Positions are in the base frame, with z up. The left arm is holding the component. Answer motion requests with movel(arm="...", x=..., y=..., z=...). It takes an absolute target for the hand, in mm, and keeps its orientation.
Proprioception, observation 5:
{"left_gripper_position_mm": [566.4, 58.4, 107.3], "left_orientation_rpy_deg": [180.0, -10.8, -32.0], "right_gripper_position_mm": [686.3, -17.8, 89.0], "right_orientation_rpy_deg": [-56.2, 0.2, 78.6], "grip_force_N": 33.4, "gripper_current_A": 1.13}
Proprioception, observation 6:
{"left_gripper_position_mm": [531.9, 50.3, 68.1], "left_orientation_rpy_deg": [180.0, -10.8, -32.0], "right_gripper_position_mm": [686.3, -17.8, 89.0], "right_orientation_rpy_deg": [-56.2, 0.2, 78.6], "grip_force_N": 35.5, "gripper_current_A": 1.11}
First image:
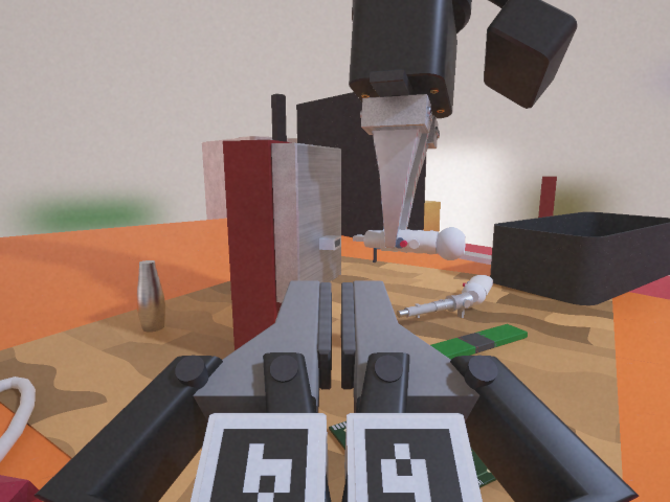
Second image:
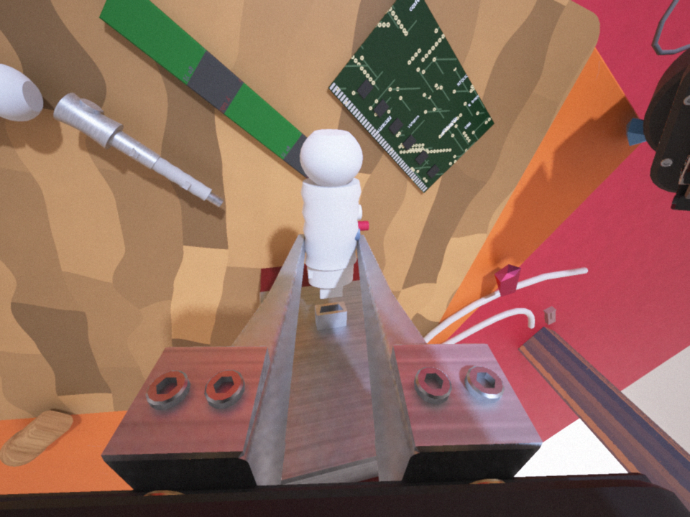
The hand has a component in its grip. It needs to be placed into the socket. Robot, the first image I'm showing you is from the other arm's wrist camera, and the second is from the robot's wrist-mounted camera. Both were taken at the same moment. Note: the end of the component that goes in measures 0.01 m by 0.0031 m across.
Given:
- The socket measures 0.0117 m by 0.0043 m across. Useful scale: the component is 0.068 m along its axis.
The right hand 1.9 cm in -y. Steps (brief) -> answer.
Now at [686.3, -17.8, 89.0]
Move by [0.0, -19.0, 0.0]
x: 686.3 + 0.0 = 686.3
y: -17.8 - 19.0 = -36.8
z: 89.0 + 0.0 = 89.0
So: movel(arm="right", x=686.3, y=-36.8, z=89.0)
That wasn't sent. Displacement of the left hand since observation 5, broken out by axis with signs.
[-34.5, -8.1, -39.2]
